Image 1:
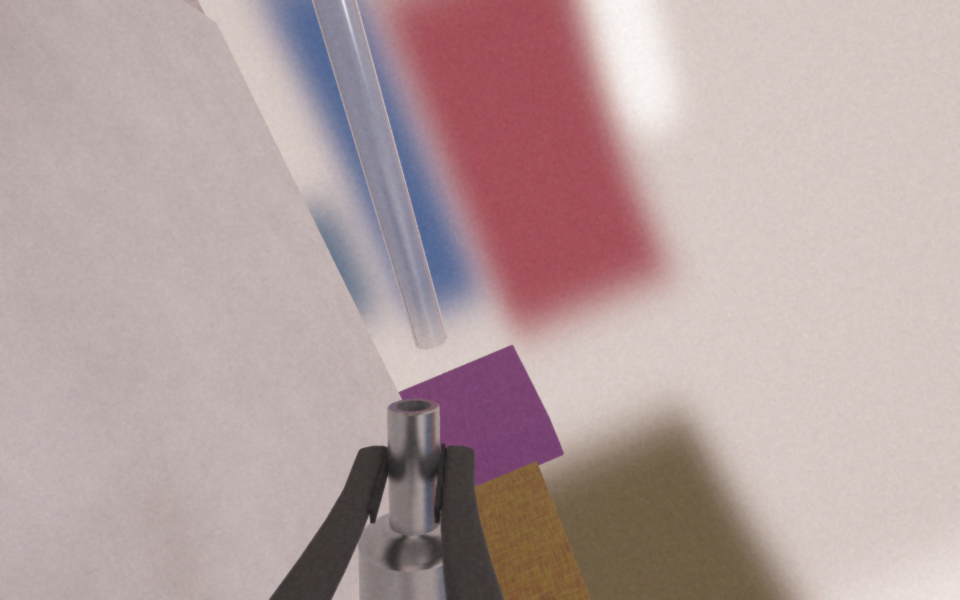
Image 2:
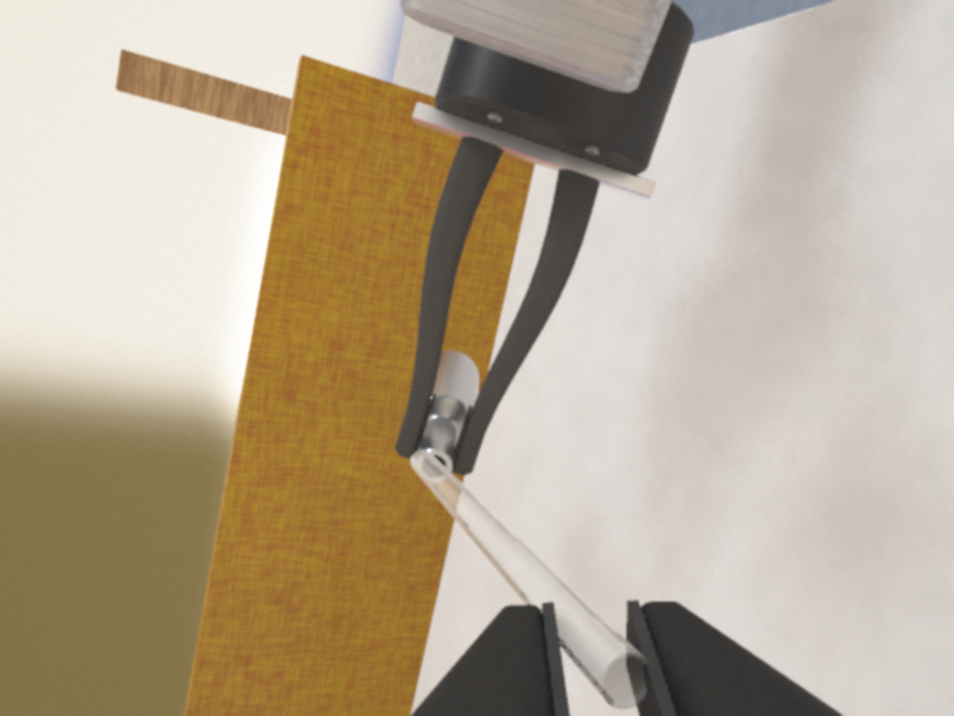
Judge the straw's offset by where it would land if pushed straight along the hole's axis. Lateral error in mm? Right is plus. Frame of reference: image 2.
-4.4 mm
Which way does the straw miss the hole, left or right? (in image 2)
left
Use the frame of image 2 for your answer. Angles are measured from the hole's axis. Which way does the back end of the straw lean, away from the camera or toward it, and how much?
Toward the camera, 16 degrees.
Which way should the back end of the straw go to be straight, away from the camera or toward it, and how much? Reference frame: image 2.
Away from the camera, 16 degrees.
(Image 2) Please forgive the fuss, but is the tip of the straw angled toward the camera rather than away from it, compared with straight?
No
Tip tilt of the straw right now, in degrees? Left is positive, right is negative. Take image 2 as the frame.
+14°
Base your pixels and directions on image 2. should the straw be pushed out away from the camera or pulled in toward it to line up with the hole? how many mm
pushed out away from the camera, 10.1 mm
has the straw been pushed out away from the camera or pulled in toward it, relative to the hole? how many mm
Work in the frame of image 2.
pulled in toward the camera, 10.1 mm
